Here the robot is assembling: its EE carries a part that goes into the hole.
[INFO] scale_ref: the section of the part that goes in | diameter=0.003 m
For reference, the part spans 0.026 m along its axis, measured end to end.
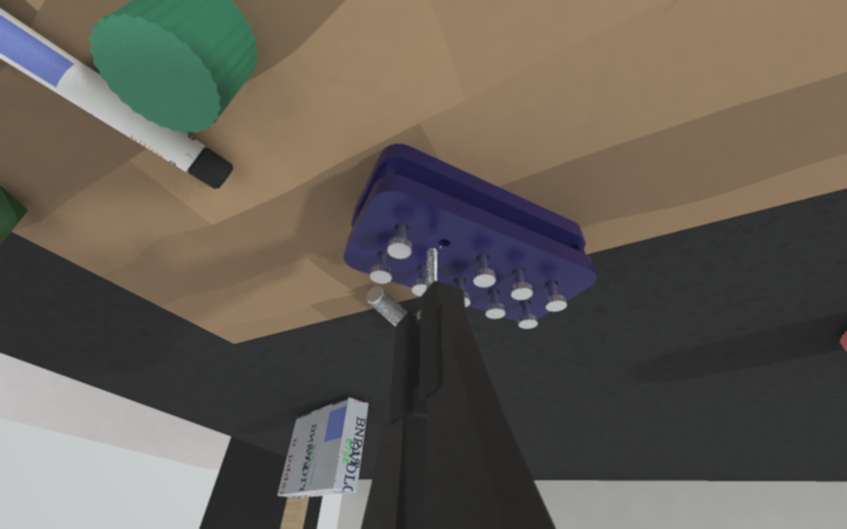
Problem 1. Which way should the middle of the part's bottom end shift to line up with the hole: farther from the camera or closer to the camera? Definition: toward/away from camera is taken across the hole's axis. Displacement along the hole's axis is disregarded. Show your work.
Tip at (432, 251), hole at (443, 243)
Gap along the axis ≈ 4.9 mm
Pushed straight in, it lands at (432, 239)
Its miss has a component of 3.8 px closer to the camera
Scale that way ≈ 2.06 px/mm
Offset = 3.8 / 2.06 = 1.8 mm
Final answer: Farther
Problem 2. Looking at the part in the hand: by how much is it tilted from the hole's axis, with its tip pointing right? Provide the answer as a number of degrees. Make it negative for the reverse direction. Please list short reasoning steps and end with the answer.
Tip at (432, 251)
10 mm back along its center line: (431, 276)
If it were straight, that would be at (431, 276)
The difference has a component of 0.0 px left
At about 3.36 px/mm, that's 0.0 / 3.36 = 0.0 mm
Its back end leans asin(0.0 / 10) = 0° that way
Final answer: 0
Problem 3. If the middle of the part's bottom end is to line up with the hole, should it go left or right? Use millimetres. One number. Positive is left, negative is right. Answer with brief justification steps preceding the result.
Tip at (432, 251), hole at (443, 243)
Gap along the axis ≈ 4.9 mm
Pushed straight in, it lands at (432, 239)
Its miss has a component of 11.3 px left
Scale that way ≈ 3.07 px/mm
Offset = 11.3 / 3.07 = 3.7 mm
Final answer: -3.7
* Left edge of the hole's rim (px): (438, 243)
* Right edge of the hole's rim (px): (449, 244)
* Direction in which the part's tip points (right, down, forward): [0.04, -0.78, 0.62]
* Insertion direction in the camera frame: [0.04, -0.78, 0.62]
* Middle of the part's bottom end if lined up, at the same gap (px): (443, 255)
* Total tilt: 0°
